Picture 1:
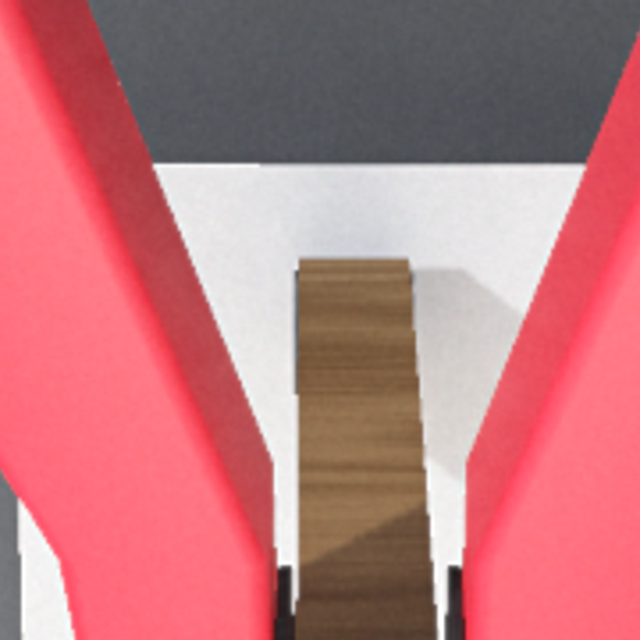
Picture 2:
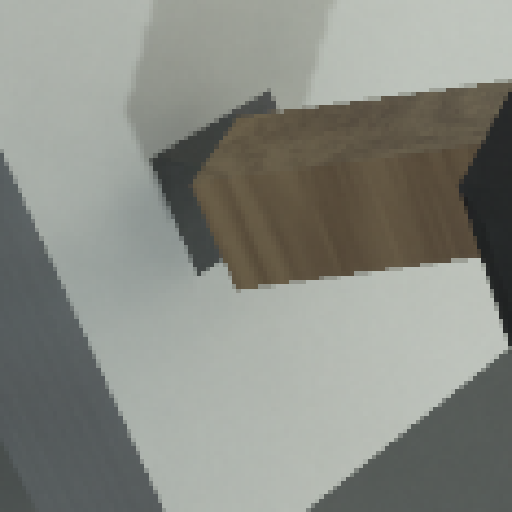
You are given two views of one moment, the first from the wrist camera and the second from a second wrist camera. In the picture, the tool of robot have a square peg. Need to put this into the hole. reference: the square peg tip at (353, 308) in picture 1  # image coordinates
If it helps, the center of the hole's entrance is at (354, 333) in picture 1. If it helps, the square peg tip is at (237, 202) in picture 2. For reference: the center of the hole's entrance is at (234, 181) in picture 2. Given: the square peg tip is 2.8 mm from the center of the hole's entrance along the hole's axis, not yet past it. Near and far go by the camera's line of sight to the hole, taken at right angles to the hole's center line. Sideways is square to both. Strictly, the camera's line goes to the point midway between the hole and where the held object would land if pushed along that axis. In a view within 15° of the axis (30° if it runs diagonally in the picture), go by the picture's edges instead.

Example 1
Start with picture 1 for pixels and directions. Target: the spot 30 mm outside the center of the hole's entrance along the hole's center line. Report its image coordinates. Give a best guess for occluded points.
(351, 297)
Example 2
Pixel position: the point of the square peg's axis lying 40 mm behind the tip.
(362, 572)
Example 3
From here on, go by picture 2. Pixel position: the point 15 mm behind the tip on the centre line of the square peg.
(433, 175)
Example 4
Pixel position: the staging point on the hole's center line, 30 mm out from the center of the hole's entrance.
(510, 270)
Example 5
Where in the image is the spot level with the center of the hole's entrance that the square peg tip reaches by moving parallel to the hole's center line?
(213, 194)
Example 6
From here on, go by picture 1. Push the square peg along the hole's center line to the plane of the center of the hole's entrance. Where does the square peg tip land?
(354, 311)
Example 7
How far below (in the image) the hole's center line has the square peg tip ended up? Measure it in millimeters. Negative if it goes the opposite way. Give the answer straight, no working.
-2
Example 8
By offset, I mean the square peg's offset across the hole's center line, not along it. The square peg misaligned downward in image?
No
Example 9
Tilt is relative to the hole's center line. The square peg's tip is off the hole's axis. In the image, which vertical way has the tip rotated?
Up
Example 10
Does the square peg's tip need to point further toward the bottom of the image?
Yes
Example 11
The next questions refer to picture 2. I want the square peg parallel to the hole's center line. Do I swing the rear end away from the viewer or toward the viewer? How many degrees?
toward, 22.9°
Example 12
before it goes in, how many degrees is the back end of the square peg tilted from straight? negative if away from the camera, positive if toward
-22.9°
